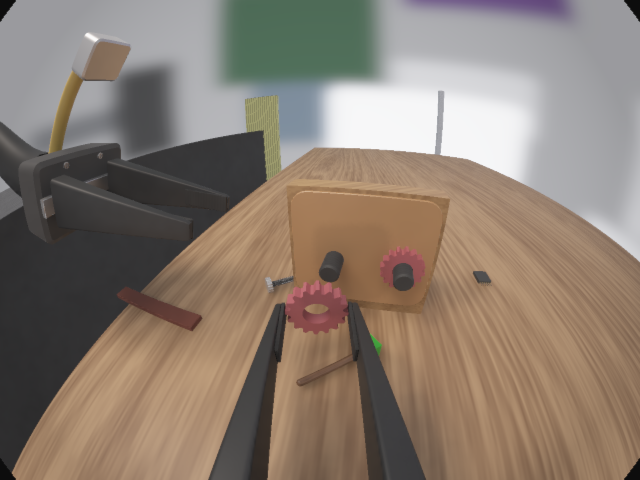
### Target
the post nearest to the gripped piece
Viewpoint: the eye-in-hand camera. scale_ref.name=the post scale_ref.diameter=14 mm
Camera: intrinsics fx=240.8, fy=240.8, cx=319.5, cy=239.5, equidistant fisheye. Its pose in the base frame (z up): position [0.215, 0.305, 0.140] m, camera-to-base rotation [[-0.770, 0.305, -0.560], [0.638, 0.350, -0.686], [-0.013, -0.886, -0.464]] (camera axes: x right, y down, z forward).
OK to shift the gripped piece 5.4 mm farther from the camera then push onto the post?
Not yet. Swing the gripped piece's back end 14° left and 4° farther from the camera, pivoting on its leading end. Then make that move, and slide it straight on.
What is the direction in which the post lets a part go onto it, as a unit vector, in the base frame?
[-0.81, -0.59, 0.00]
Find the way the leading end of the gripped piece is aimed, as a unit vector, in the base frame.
[-0.63, -0.78, 0.00]
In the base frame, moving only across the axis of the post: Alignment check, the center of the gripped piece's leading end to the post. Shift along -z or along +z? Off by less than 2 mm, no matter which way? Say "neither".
-z
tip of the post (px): (328, 275)
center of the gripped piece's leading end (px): (316, 304)
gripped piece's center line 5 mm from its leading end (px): (316, 311)
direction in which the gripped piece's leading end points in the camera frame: [-0.01, -0.46, 0.89]
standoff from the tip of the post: 34.7 mm
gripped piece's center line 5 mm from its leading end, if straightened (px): (314, 310)
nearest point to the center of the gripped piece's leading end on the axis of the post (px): (314, 311)
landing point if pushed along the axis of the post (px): (330, 268)
